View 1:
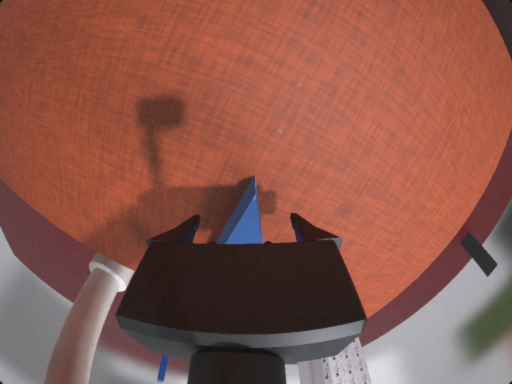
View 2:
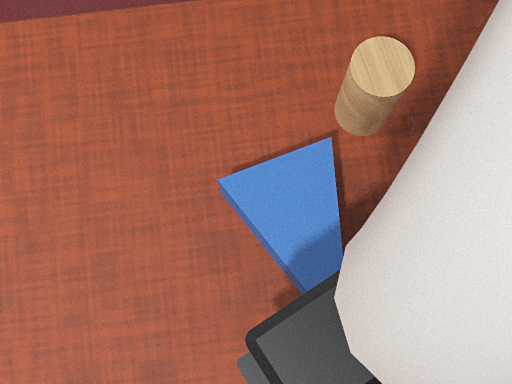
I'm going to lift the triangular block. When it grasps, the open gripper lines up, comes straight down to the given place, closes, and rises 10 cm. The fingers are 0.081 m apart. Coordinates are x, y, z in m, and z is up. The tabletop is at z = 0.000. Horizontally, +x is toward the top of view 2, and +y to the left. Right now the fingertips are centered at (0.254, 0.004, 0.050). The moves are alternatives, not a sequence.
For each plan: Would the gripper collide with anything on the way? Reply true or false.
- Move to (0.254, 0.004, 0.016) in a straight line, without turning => false
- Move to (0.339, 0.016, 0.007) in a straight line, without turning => true
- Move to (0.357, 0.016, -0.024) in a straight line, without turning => true
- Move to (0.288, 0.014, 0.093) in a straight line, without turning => false
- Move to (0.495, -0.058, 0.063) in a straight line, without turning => true
